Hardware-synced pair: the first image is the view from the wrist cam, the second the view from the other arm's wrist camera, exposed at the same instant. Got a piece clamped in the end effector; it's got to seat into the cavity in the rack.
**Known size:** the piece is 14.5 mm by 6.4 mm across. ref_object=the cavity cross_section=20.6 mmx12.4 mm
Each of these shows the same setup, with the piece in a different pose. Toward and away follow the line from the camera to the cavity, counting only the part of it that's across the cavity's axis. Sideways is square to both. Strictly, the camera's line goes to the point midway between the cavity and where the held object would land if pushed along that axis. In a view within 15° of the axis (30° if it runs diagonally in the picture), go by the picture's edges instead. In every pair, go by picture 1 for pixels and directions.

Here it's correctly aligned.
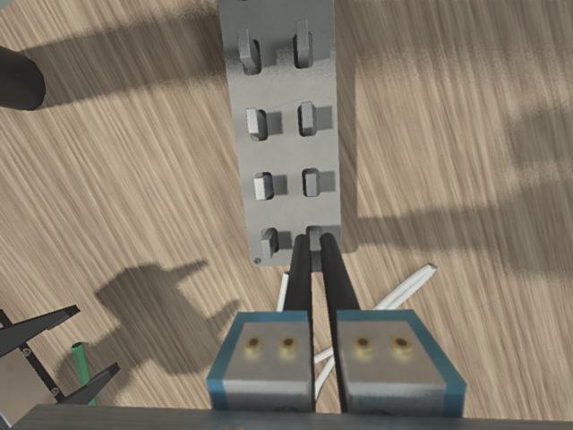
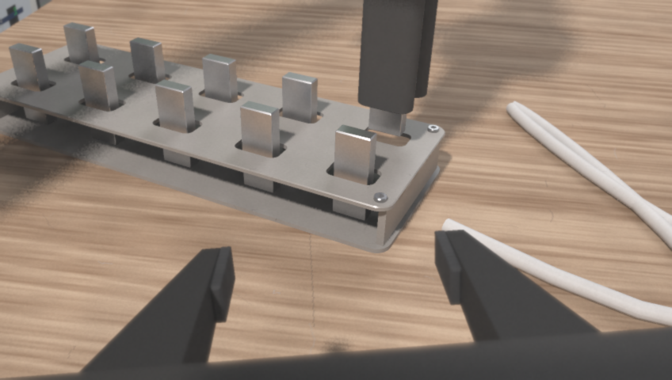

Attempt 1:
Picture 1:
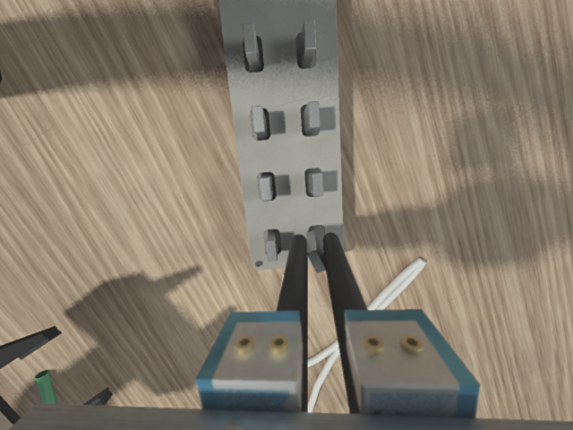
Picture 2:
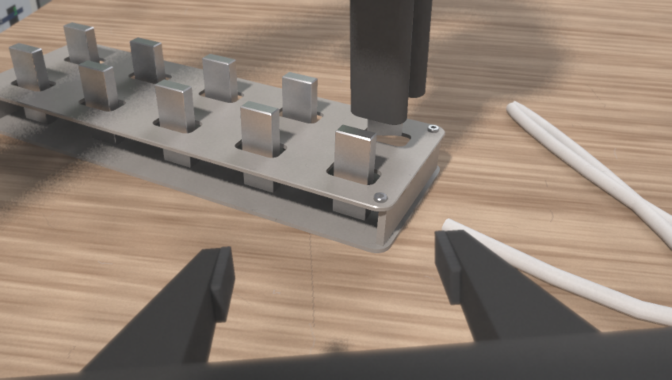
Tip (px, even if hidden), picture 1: (314, 239)
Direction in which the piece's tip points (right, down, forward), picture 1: [0.09, -0.21, 0.97]
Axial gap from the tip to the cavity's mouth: 0.0030 m

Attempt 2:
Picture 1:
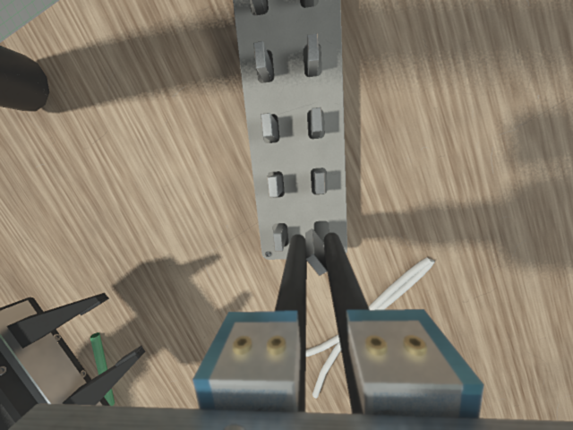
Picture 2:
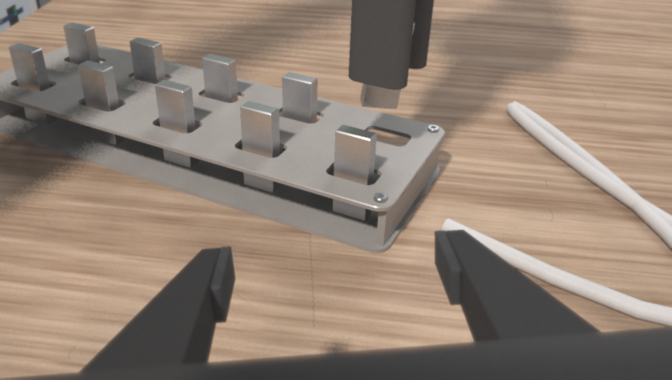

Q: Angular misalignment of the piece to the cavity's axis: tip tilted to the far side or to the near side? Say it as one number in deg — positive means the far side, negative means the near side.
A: -6

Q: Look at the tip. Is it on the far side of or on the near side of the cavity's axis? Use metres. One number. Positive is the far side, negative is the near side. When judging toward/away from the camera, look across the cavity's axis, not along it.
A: -0.0028
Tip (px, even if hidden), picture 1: (314, 237)
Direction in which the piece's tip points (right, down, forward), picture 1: [0.08, -0.32, 0.94]
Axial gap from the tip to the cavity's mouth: 0.0169 m

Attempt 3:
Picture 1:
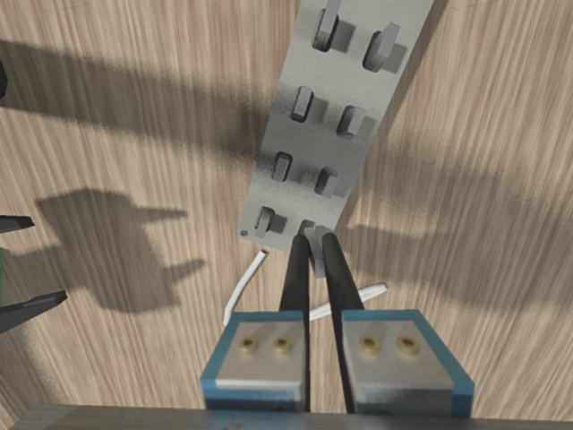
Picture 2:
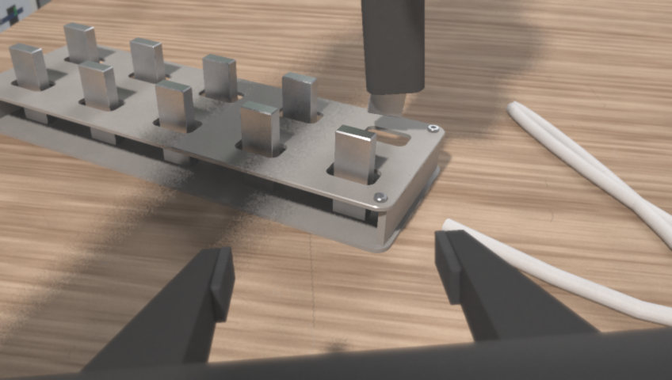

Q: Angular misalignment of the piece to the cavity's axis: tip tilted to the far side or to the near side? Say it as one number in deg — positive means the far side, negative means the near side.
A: -7

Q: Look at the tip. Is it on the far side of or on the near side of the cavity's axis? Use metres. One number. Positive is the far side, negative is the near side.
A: -0.0014
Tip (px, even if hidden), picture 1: (309, 235)
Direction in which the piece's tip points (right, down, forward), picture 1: [-0.09, -0.42, 0.90]
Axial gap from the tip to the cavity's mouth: 0.0100 m

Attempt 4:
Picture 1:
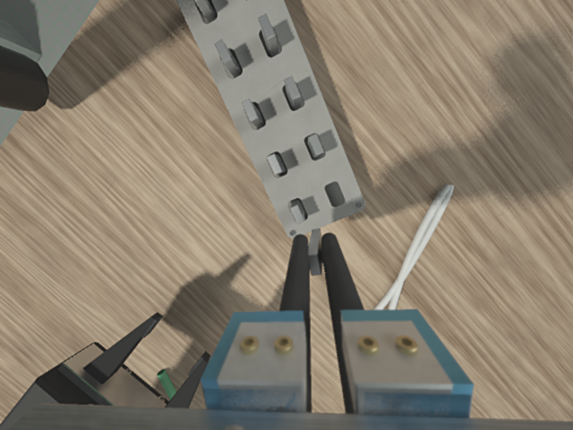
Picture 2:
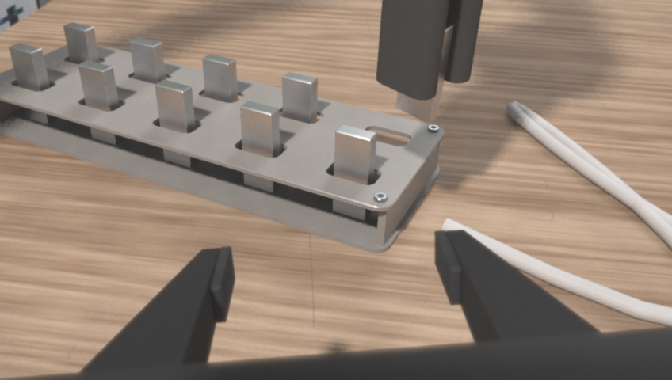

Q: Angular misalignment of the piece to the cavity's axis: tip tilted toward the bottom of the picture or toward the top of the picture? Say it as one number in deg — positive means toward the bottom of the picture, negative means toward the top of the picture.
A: -8

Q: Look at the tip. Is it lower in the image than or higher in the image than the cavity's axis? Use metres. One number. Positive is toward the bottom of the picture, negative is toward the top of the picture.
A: +0.0289
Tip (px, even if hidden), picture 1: (317, 237)
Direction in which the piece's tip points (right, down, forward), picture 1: [0.18, -0.32, 0.93]
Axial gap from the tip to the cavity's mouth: 0.0274 m
